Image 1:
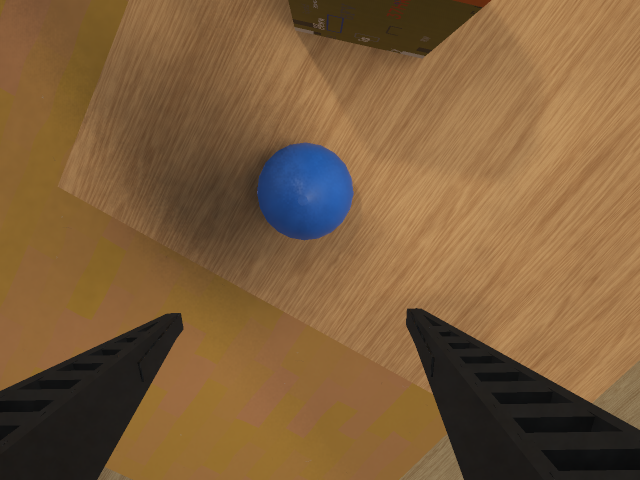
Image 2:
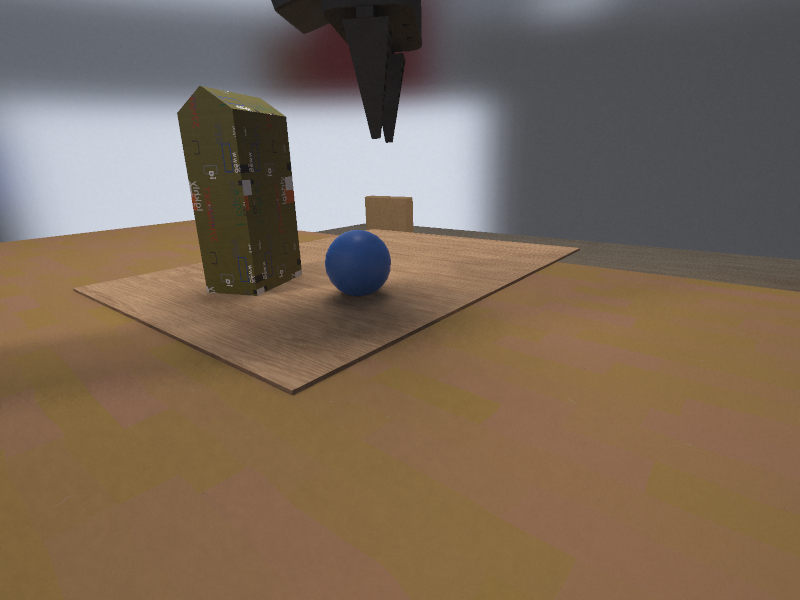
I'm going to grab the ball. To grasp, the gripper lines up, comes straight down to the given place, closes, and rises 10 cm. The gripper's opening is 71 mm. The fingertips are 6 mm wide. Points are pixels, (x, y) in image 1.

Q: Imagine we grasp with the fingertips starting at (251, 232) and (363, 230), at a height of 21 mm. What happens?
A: It slips out as the fingers close.
